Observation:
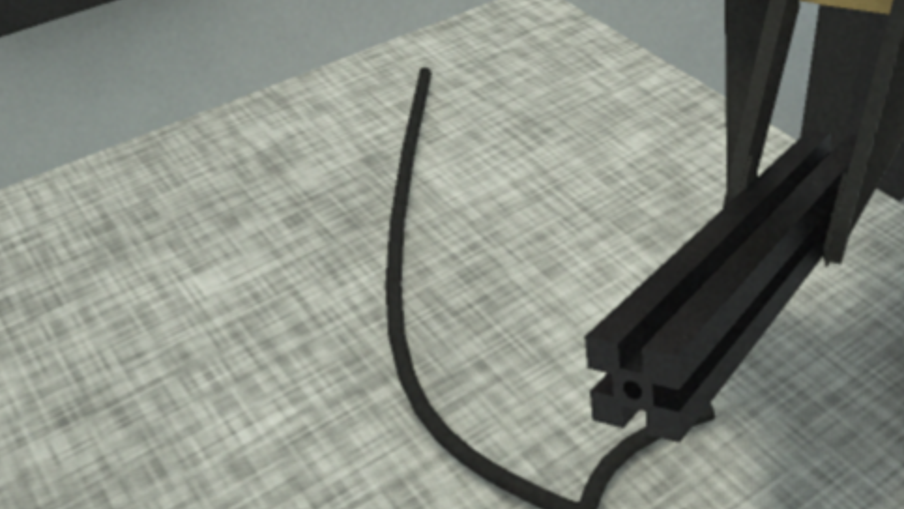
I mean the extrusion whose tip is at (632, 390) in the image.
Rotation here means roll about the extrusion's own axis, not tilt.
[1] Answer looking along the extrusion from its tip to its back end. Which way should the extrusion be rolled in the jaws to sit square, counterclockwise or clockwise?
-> Clockwise
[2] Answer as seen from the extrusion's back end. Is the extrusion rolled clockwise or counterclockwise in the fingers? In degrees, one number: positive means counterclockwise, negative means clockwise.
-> -7
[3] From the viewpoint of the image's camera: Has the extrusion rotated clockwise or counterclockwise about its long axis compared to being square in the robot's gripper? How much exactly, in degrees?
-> Counterclockwise, 7 degrees
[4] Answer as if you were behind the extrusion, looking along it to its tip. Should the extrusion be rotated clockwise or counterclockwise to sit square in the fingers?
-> Counterclockwise
